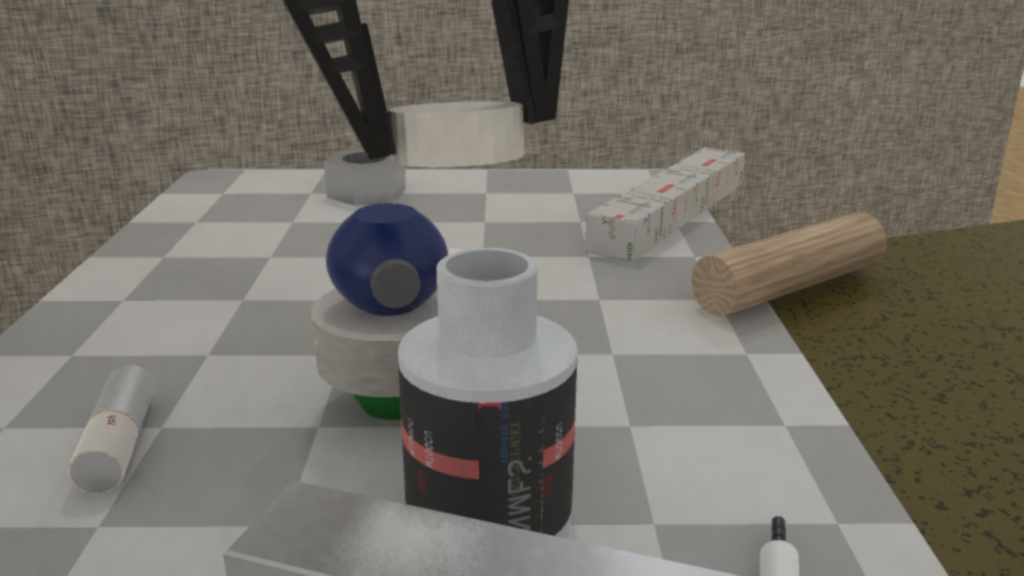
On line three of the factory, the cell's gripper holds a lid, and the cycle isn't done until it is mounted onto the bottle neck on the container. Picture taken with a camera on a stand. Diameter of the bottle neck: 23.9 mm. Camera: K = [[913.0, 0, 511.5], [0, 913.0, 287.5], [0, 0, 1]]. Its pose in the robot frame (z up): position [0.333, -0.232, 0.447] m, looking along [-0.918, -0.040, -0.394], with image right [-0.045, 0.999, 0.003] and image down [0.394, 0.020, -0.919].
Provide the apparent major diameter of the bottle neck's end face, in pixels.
96 px
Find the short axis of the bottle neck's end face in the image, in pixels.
36 px
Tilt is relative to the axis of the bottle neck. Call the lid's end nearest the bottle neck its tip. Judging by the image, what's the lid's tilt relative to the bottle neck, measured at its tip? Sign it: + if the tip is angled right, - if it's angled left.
2.2°
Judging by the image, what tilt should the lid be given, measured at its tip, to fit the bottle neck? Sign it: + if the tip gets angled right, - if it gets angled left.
-2.2°
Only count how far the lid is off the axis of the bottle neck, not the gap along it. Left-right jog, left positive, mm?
-6.3 mm
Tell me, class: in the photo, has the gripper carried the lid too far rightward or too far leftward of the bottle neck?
It has carried it too far leftward.
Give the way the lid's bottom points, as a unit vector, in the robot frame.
[0.13, 0.05, -0.99]
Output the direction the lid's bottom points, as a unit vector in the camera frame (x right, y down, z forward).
[0.04, 0.96, 0.27]
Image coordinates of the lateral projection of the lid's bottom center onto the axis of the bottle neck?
(486, 155)
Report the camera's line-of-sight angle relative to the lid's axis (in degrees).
82.6°
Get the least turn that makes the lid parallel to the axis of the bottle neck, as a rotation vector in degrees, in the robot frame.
[-3, 7, 0]
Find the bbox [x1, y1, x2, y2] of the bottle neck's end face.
[438, 247, 535, 283]
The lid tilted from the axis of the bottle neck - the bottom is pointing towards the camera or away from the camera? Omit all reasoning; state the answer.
Towards
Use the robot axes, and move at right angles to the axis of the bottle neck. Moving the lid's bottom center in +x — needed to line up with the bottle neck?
No
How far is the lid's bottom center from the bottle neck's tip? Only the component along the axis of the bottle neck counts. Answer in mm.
26.4 mm
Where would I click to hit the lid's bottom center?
(458, 157)
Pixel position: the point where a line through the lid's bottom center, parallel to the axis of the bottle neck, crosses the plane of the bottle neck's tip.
(460, 267)
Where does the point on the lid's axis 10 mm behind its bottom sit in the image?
(455, 112)
